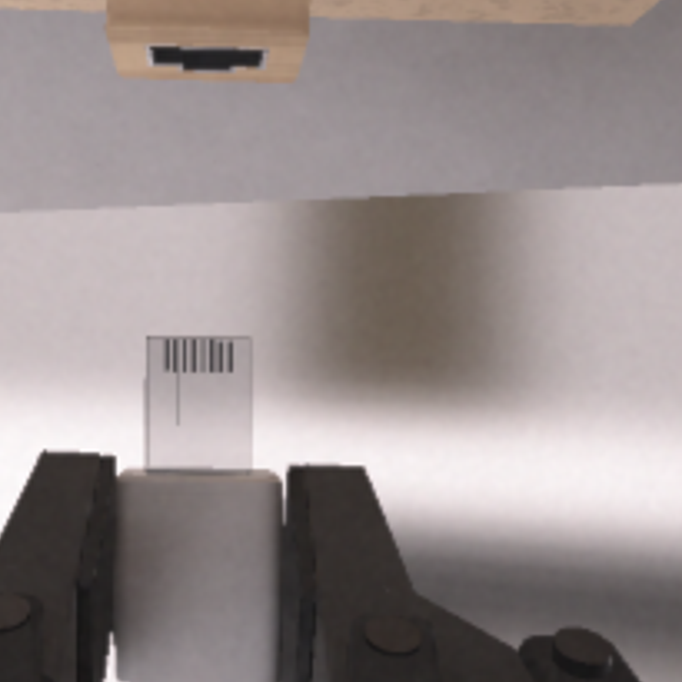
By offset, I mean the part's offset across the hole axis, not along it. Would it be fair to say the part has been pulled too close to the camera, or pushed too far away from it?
pushed

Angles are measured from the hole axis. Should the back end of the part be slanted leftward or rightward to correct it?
It should be slanted leftward.

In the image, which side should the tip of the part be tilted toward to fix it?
Right
